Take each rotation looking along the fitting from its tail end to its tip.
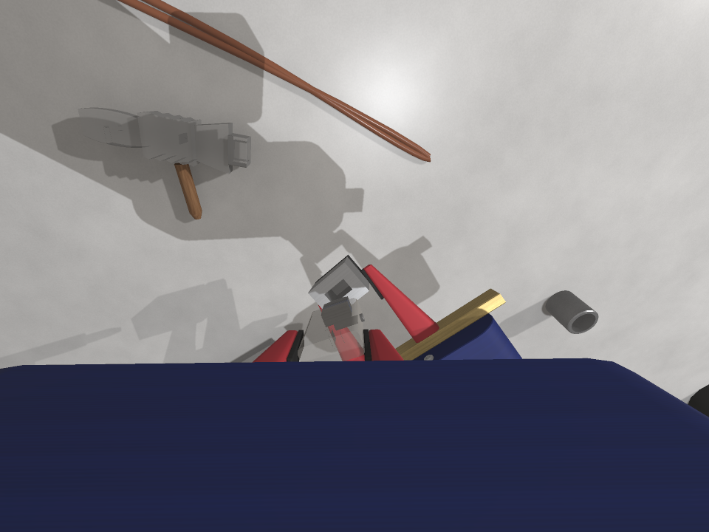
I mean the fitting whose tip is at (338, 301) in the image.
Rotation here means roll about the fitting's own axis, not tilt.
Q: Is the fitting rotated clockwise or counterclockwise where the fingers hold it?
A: counterclockwise
